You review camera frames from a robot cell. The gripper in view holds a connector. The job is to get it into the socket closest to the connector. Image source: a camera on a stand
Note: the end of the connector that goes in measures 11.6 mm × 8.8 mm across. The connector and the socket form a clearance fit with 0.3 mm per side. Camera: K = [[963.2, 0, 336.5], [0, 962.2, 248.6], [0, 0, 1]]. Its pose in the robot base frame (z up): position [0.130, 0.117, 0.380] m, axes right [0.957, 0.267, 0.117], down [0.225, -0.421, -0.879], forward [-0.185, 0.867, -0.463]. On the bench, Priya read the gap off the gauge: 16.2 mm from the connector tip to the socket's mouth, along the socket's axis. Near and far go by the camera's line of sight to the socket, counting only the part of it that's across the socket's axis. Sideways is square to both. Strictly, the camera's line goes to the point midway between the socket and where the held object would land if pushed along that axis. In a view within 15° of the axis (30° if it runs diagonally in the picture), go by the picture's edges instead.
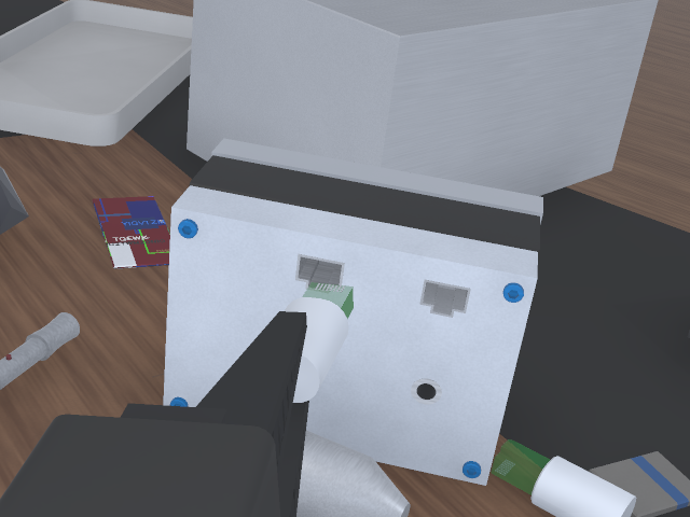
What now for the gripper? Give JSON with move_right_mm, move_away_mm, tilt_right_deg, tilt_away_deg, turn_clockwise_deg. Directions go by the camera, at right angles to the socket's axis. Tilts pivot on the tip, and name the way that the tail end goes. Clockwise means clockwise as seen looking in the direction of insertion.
{"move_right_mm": -5.9, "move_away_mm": 4.3, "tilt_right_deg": 5, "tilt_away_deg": -1, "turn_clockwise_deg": 9}

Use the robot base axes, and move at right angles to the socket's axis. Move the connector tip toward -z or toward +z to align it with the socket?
-z

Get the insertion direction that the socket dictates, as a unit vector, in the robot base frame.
[-0.08, 1.00, 0.00]

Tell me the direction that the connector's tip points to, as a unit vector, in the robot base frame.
[0.00, 1.00, 0.00]

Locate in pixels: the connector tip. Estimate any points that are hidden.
(332, 294)

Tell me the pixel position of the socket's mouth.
(319, 271)

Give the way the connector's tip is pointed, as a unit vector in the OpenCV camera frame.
[0.27, -0.42, 0.86]

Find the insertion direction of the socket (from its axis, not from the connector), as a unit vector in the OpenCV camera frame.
[0.19, -0.44, 0.88]

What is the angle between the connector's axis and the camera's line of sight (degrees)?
32.7

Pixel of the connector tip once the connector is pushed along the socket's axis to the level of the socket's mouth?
(343, 267)

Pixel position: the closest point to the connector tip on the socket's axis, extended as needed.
(307, 298)

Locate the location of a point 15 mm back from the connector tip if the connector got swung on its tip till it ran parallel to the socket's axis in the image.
(321, 322)
